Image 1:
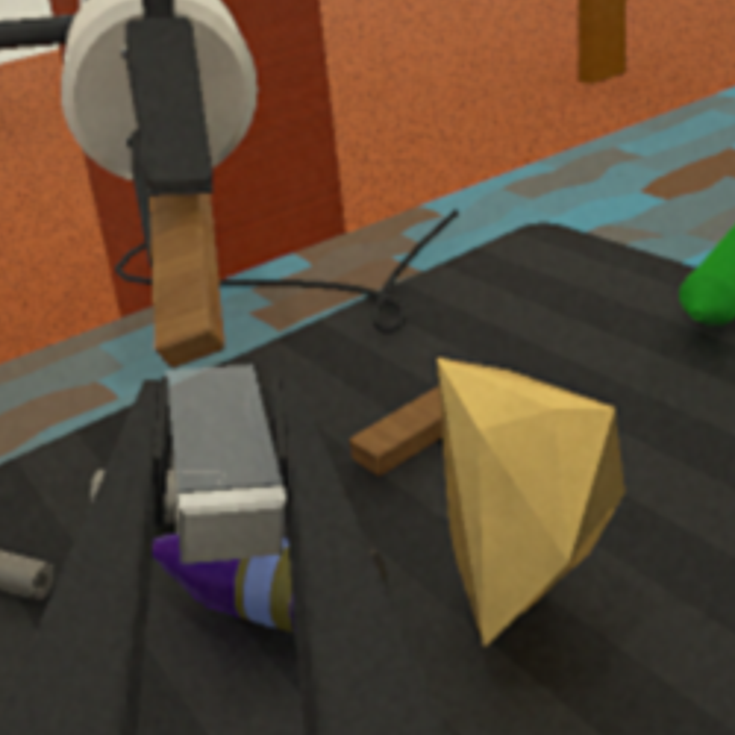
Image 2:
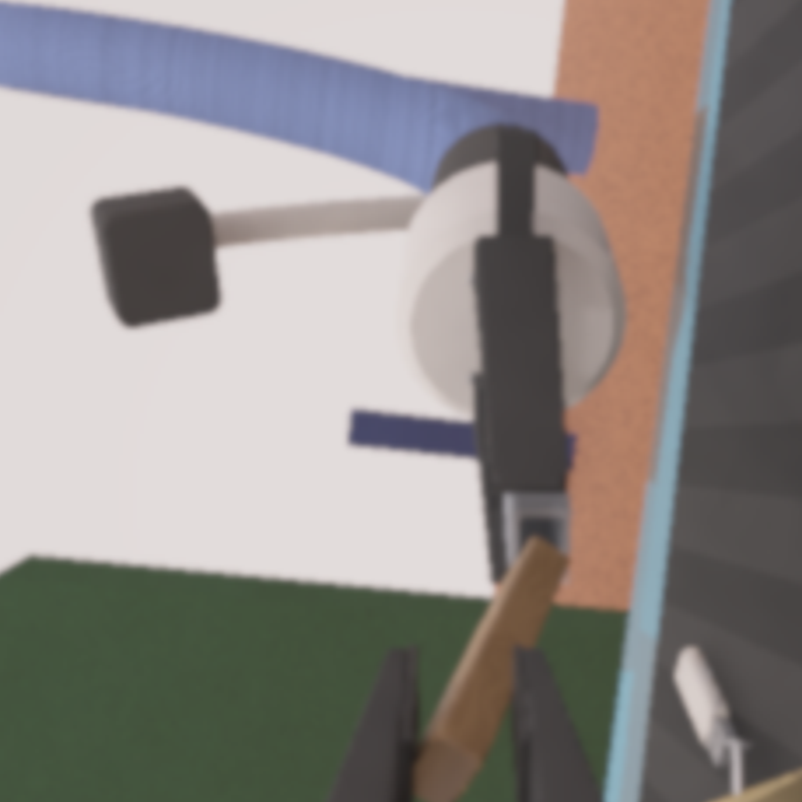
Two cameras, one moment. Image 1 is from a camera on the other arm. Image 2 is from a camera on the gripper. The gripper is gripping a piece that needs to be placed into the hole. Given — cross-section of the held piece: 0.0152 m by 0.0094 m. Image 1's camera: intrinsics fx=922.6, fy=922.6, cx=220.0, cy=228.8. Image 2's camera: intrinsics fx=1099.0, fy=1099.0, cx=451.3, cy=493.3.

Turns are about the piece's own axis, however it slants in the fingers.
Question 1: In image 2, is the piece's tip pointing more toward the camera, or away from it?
Away

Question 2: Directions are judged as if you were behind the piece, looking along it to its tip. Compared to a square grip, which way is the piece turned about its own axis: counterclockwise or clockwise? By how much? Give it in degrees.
27 deg clockwise

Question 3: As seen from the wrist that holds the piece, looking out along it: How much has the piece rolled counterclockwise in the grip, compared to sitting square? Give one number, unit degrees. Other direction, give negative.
-27

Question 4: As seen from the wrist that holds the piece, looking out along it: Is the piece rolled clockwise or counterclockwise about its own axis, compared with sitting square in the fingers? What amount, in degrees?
27 deg clockwise
